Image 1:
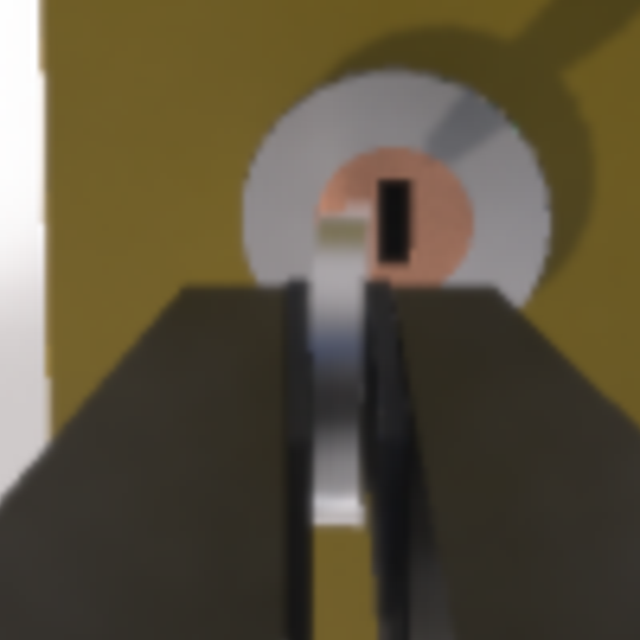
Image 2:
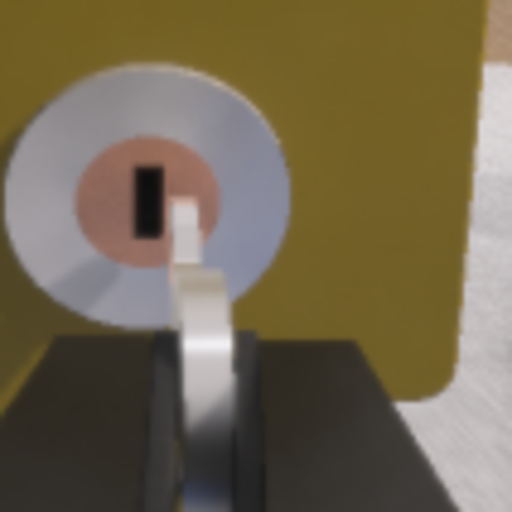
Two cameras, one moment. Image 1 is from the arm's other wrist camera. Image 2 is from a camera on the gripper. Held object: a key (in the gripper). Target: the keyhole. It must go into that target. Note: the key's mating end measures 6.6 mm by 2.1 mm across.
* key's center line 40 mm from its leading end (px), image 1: [334, 423]
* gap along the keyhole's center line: 2.4 mm
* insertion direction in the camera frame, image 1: [0.07, -0.18, 0.98]
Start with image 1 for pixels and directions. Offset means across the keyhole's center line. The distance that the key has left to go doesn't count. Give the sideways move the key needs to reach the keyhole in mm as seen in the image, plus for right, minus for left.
+2.7 mm
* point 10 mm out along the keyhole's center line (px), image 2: [151, 253]
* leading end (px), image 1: [360, 231]
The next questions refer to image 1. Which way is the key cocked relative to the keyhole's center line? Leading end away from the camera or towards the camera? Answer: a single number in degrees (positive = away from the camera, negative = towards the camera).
2
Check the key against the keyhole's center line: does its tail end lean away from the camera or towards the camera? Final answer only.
towards
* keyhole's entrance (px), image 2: [148, 203]
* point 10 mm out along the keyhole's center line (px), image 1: [391, 265]
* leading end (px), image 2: [180, 214]
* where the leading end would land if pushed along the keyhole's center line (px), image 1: [361, 221]
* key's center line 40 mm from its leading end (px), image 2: [208, 496]
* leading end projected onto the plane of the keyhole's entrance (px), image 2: [179, 202]
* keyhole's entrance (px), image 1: [395, 222]
